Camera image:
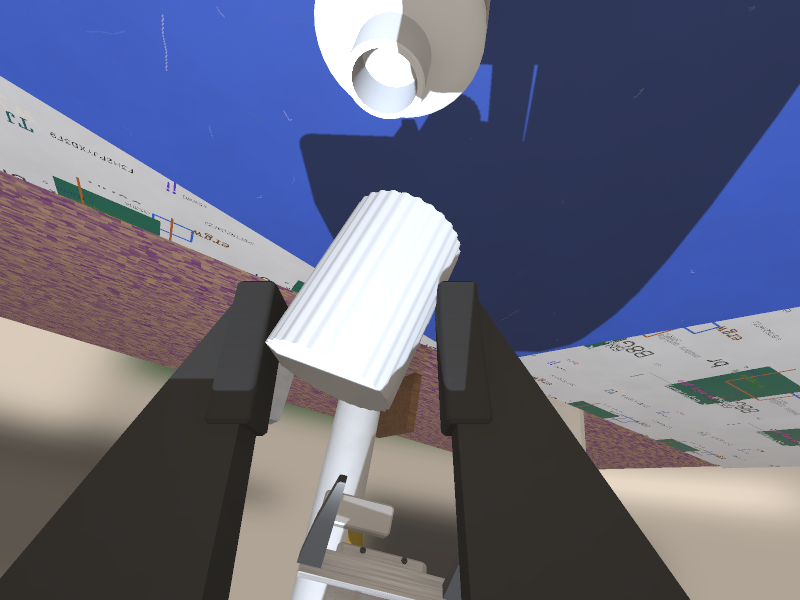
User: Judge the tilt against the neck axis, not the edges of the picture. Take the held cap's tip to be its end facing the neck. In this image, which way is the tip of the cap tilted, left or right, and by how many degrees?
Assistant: Right, 14 degrees
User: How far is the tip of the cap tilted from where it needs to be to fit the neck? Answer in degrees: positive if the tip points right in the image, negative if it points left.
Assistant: +14°
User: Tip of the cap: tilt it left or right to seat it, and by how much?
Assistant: Left by 14°
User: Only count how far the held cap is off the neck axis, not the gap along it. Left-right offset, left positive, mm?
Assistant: -11.4 mm
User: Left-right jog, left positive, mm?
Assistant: 11.4 mm
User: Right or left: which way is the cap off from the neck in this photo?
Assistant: It's off to the right.
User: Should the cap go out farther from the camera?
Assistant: No
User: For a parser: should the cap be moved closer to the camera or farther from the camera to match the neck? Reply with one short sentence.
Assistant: It should be moved closer to the camera.
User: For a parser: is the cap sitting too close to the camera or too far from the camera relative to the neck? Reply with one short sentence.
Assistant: It is too far from the camera.
